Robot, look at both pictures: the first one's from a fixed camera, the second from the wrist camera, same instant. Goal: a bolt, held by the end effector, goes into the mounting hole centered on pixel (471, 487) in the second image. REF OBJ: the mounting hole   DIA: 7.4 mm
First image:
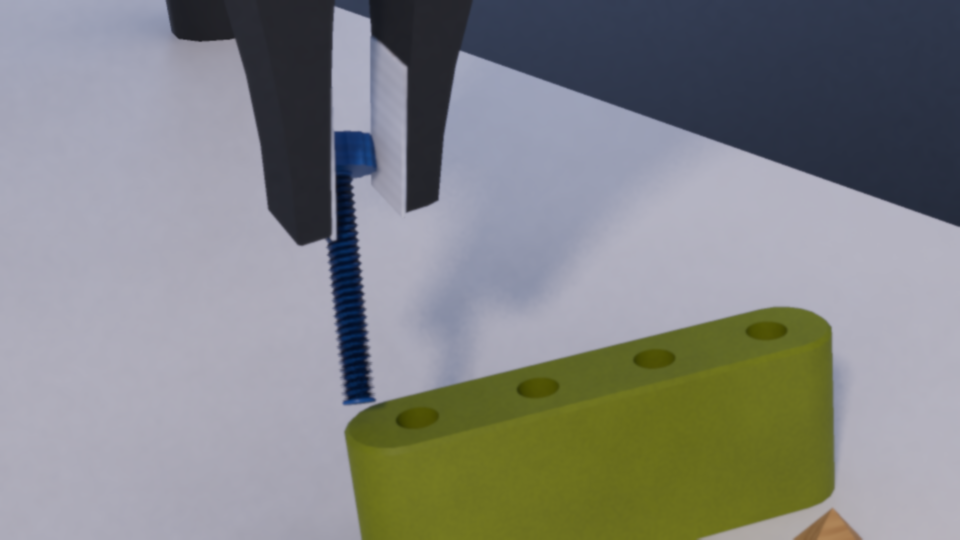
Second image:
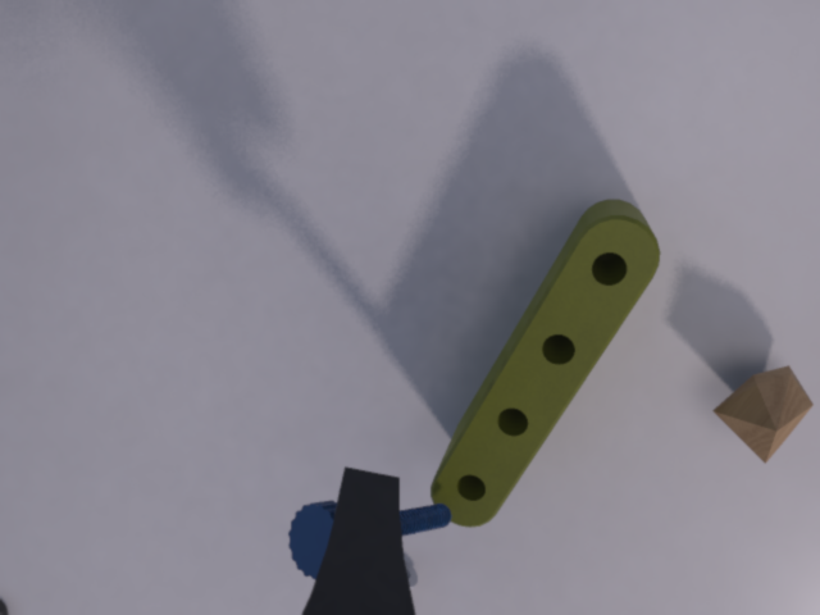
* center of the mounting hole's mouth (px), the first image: [417, 417]
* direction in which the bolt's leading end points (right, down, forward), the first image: [0.11, 0.98, -0.13]
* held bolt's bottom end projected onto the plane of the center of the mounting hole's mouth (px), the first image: [362, 422]
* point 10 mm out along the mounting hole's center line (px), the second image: [464, 509]
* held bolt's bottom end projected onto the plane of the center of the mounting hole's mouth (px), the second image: [445, 507]
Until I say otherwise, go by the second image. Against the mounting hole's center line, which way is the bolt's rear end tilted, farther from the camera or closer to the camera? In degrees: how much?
14.8° closer
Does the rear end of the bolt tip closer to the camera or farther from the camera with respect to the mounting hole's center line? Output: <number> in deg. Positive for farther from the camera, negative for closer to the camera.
-14.8
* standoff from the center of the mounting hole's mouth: 3.7 mm
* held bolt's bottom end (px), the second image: [442, 515]
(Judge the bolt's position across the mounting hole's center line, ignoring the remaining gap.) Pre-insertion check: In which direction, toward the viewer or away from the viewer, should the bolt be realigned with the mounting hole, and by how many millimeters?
Toward the viewer, 8.2 mm
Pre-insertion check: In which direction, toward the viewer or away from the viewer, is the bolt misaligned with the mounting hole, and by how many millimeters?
Away from the viewer, 8.2 mm
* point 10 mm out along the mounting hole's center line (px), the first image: [410, 365]
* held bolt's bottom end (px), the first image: [359, 403]
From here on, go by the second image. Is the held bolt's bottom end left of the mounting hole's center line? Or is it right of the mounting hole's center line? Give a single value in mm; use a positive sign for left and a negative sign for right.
4.5
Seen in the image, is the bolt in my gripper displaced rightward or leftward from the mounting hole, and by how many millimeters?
Leftward, 4.5 mm
